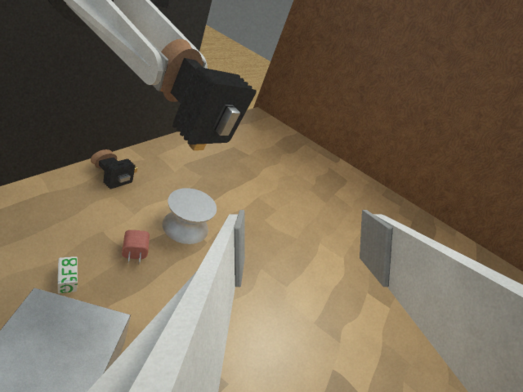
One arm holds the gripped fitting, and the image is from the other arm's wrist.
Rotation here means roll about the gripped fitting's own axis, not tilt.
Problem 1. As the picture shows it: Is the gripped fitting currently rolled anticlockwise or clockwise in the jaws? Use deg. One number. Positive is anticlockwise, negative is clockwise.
-7
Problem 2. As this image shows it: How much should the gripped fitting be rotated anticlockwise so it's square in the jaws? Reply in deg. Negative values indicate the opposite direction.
7
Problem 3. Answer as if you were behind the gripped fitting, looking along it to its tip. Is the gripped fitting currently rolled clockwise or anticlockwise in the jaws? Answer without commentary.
Anticlockwise
